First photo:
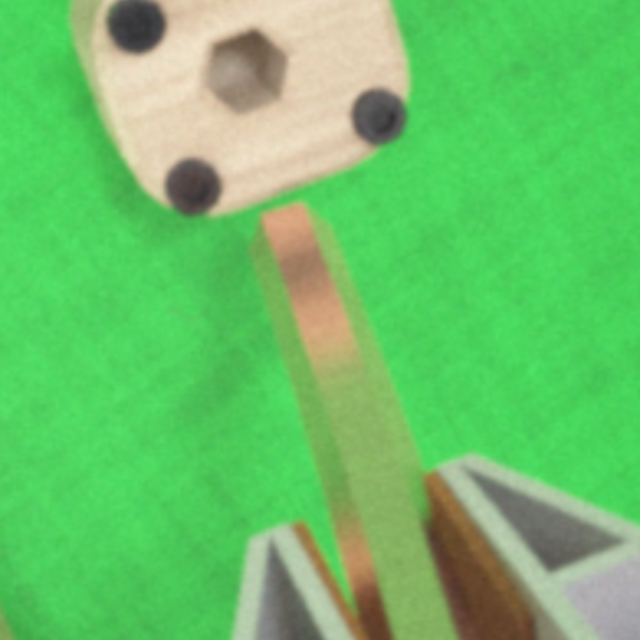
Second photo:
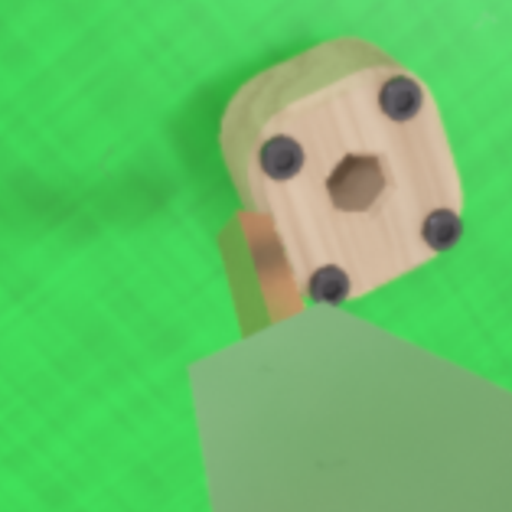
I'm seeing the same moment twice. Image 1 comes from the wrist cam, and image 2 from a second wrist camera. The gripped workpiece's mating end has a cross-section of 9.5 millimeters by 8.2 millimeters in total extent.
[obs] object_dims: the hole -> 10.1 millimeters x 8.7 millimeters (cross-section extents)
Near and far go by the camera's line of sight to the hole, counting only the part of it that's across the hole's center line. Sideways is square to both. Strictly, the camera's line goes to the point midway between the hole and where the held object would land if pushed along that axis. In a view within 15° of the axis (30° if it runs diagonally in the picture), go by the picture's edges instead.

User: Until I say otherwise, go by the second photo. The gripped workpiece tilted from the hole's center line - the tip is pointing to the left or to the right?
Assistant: Right

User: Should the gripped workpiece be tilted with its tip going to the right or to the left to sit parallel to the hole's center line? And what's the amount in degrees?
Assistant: 6 degrees left

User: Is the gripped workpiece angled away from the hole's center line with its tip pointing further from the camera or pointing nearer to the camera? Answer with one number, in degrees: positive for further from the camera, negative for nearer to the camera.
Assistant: 10

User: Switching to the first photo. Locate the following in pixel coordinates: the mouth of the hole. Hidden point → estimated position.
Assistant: (250, 75)

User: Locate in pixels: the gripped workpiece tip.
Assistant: (289, 236)

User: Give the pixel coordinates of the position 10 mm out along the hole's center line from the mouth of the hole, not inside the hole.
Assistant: (276, 101)

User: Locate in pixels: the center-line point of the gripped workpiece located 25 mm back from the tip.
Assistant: (337, 371)

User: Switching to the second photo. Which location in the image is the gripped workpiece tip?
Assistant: (248, 238)

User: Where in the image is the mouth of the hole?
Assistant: (358, 186)

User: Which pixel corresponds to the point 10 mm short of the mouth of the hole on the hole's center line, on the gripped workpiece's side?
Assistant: (385, 215)

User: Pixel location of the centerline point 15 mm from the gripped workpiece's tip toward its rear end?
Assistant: (262, 281)

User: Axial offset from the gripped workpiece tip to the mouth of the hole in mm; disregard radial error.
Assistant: 2.2 mm

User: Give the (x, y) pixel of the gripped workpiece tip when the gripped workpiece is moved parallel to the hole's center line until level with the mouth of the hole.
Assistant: (243, 232)

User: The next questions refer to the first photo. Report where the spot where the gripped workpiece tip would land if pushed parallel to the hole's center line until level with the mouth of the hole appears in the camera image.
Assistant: (283, 229)
